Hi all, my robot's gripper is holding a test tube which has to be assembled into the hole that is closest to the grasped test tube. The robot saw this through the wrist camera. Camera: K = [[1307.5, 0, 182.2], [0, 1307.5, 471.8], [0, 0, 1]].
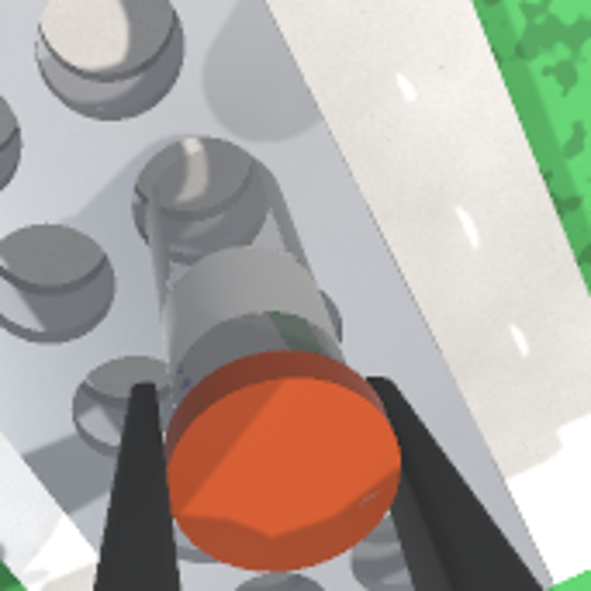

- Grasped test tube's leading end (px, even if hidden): (214, 212)
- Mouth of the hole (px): (200, 203)
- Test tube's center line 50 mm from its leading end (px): (258, 381)
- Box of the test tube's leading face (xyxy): [153, 152, 276, 268]
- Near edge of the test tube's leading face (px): (201, 154)
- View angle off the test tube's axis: 24°
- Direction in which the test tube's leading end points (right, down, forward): [-0.08, -0.56, 0.82]
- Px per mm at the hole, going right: 6.2
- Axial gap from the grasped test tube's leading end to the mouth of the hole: 14.3 mm
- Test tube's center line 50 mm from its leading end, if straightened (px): (256, 389)
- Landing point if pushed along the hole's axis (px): (205, 174)
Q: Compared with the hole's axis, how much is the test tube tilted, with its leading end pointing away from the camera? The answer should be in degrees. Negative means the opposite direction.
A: 1
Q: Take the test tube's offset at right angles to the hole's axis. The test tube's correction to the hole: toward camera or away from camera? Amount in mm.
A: Away from camera, 4.6 mm.
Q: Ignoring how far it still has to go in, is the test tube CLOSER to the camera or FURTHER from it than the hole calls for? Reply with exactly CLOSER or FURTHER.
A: CLOSER
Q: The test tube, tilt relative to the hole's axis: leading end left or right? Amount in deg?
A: 0°
